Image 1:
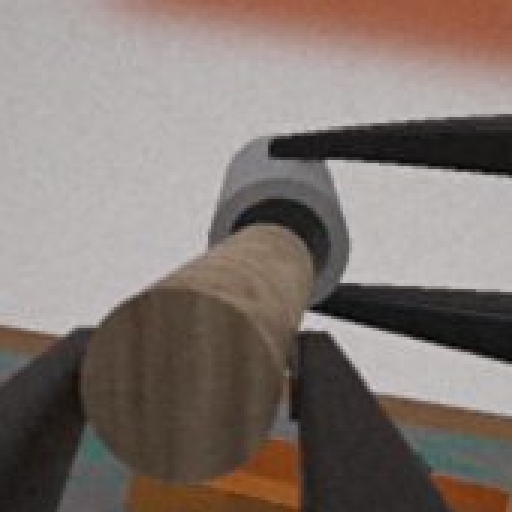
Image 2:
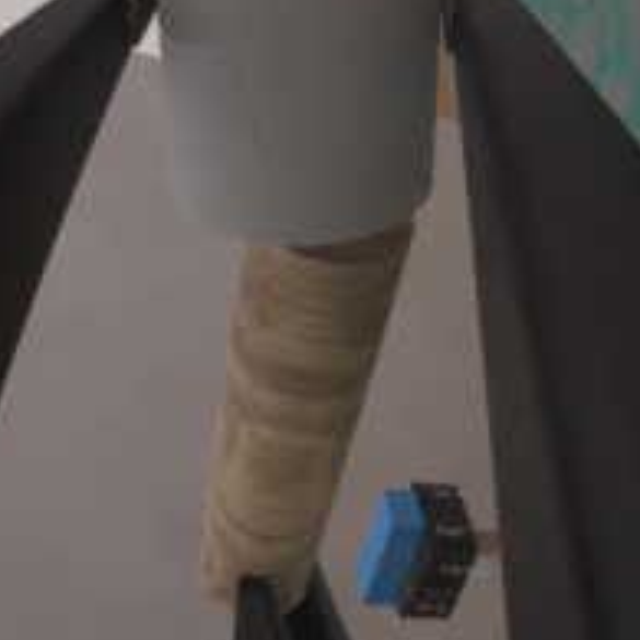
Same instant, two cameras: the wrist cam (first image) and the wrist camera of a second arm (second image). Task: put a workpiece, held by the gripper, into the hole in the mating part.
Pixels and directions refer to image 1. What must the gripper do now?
Swing the workpiece's back end 5° to the right and 11° further from the camera, pivoting on its leading end. Shift the workpiece 0.0040 m to the right and 0.0047 m nearer to the camera. Then push it straight in.
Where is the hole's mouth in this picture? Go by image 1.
[278, 247]
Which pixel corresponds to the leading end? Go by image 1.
[264, 273]
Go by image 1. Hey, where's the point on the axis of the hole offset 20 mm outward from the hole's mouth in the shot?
[279, 269]
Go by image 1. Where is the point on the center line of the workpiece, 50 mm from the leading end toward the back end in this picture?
[243, 301]
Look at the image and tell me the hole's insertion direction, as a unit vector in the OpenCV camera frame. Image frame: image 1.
[-0.05, -0.43, 0.90]
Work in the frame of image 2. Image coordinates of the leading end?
[334, 210]
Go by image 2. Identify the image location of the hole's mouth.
[302, 174]
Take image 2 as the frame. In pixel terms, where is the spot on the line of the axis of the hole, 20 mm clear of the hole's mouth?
[305, 275]
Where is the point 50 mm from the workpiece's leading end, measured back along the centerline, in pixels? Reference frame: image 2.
[291, 400]
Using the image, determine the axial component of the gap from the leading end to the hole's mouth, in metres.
0.0092 m
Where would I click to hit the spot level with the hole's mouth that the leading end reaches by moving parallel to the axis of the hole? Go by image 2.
[333, 163]
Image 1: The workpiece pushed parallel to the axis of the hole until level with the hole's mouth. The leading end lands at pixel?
[264, 263]
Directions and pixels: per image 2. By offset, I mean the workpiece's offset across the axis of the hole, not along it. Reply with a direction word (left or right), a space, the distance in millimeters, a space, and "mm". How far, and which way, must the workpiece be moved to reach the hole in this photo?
left 5.1 mm
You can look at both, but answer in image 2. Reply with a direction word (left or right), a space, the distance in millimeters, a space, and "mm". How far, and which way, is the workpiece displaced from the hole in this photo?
right 5.1 mm
